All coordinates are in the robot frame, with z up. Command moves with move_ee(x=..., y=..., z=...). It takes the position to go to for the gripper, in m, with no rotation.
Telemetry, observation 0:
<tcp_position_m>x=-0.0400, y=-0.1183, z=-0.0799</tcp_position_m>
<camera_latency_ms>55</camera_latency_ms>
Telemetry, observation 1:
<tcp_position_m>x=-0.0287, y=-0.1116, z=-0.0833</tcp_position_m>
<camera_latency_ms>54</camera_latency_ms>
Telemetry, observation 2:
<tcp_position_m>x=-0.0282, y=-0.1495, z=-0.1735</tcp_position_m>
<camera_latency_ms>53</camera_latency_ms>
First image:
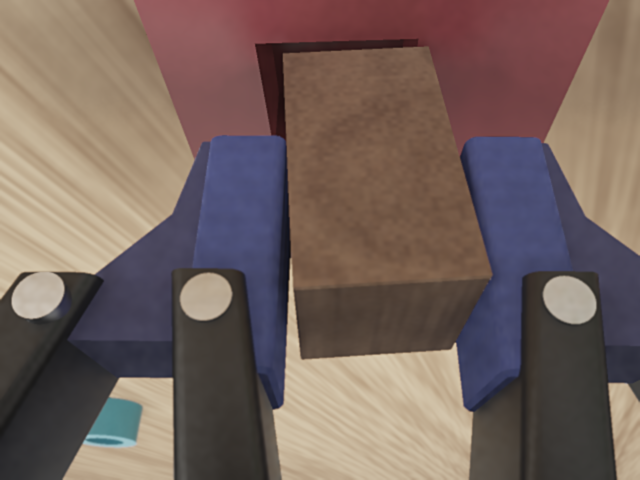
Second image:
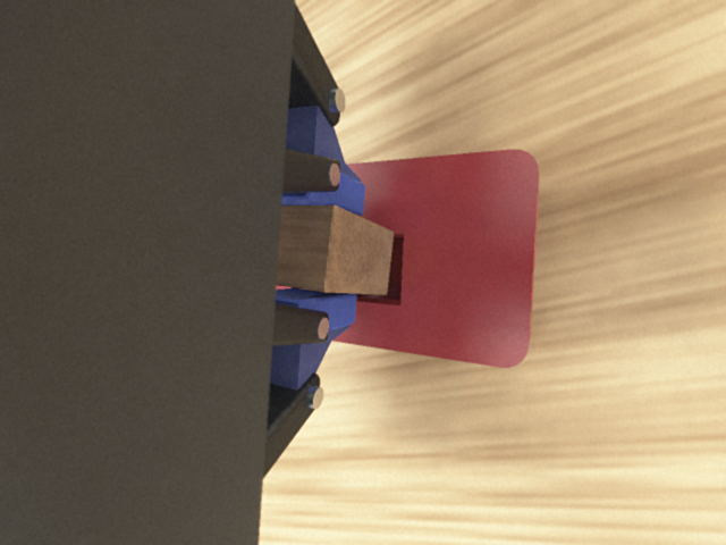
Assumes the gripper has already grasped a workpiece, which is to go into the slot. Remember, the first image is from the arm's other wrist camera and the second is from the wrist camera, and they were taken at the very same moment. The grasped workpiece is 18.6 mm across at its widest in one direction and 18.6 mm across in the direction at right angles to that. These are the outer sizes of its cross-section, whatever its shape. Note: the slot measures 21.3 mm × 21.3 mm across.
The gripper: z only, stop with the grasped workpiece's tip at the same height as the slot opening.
move_ee(x=-0.0282, y=-0.1495, z=-0.1756)
